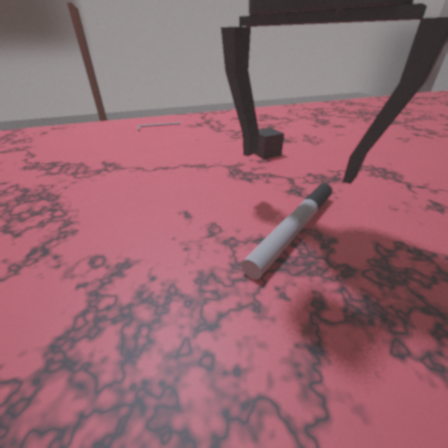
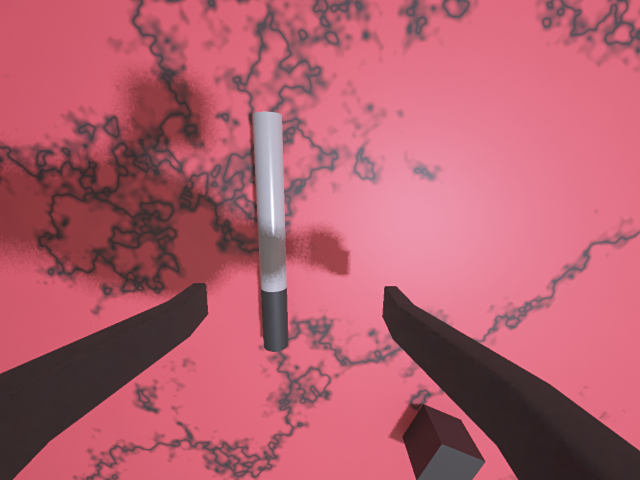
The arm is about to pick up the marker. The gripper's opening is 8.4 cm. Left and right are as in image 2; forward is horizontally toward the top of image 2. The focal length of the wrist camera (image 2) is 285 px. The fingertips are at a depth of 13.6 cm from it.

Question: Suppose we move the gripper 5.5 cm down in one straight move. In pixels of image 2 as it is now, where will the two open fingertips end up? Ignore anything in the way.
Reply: (238, 264) and (364, 266)

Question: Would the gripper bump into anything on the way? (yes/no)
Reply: yes
